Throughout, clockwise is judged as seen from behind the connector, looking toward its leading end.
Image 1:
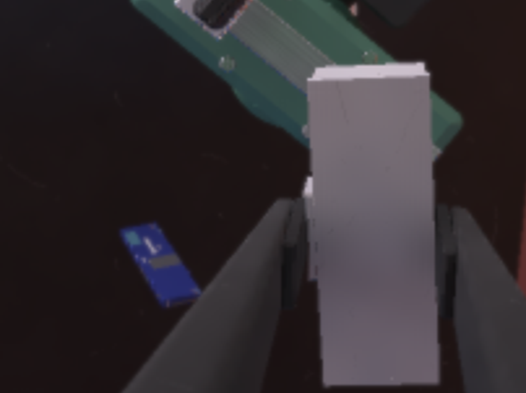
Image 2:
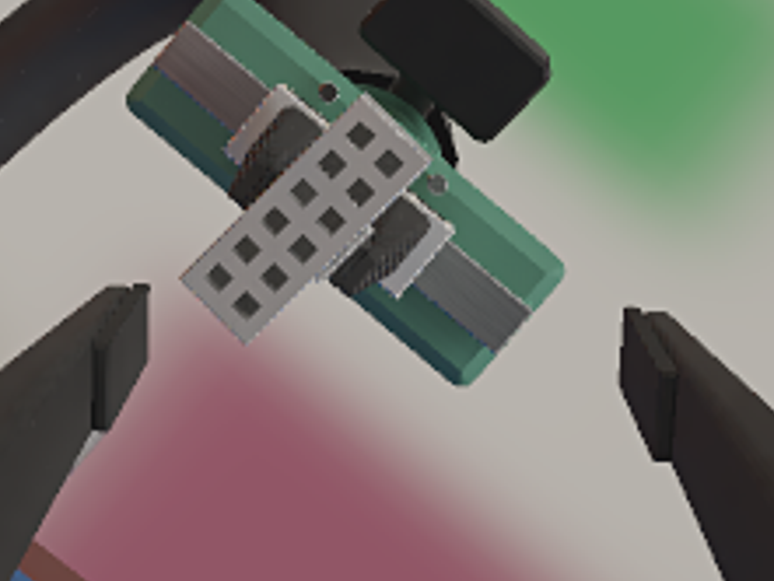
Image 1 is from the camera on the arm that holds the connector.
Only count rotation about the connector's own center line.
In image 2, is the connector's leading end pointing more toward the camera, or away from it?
toward
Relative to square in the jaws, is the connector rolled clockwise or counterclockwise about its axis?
counterclockwise
